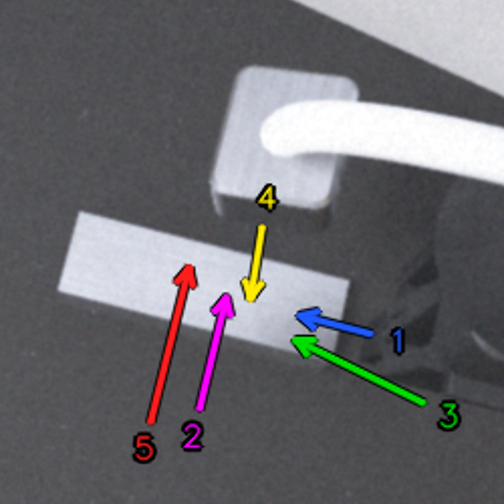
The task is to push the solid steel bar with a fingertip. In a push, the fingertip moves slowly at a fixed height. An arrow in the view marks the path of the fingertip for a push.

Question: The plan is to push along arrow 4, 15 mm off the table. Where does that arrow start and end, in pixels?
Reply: From (262, 227) to (250, 298)

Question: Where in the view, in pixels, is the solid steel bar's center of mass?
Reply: (199, 291)

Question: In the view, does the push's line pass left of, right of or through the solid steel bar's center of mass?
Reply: Right of it

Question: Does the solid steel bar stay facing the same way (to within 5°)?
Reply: No.
